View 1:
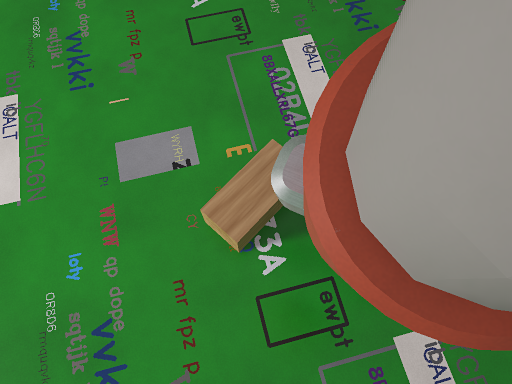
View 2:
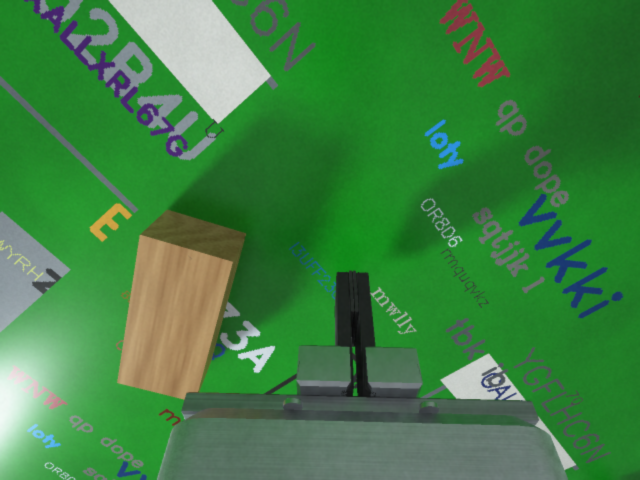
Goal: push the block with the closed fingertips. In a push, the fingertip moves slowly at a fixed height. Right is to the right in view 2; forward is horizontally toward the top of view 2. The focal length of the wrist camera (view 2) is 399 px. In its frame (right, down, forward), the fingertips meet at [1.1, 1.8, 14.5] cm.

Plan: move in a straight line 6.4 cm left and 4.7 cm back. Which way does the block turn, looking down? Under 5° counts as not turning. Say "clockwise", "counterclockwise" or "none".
clockwise

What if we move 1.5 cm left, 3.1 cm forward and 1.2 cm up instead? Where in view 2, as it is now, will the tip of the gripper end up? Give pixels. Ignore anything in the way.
[306, 222]
